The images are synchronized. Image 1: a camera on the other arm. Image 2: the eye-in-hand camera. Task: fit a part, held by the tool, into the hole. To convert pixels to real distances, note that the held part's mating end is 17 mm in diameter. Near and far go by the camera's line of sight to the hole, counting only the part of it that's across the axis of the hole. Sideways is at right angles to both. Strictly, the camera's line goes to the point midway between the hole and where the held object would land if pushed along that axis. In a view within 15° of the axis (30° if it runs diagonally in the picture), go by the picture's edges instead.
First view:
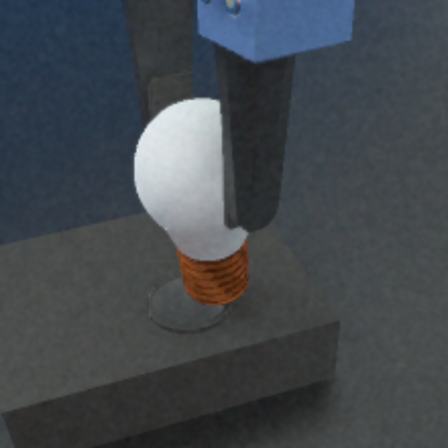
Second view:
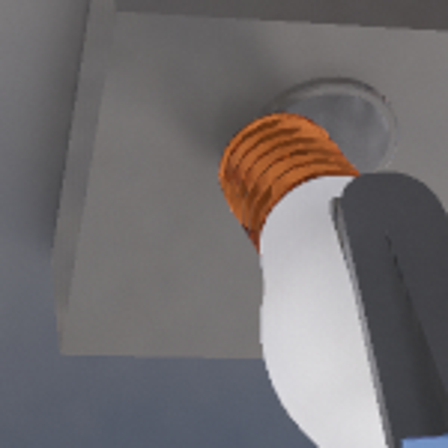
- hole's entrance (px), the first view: (189, 299)
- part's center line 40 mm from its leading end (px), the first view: (199, 153)
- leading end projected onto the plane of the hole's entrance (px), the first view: (217, 289)
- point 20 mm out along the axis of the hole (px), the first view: (183, 232)
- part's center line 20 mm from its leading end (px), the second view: (334, 249)
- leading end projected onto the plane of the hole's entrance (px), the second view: (269, 151)
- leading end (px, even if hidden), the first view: (216, 281)
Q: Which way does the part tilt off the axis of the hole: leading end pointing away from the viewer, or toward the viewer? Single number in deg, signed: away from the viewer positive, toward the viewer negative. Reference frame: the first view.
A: 11
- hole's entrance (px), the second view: (325, 146)
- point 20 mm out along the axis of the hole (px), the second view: (371, 250)
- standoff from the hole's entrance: 2 mm
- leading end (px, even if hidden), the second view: (273, 163)
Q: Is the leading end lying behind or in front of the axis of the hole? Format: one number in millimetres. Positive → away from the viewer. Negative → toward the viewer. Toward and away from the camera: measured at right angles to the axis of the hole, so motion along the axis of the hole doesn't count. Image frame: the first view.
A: 3
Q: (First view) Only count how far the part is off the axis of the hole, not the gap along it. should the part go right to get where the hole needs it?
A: no
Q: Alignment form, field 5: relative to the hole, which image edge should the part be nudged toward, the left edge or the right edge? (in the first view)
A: Left edge
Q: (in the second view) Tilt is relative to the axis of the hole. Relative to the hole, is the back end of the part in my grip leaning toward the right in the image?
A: Yes
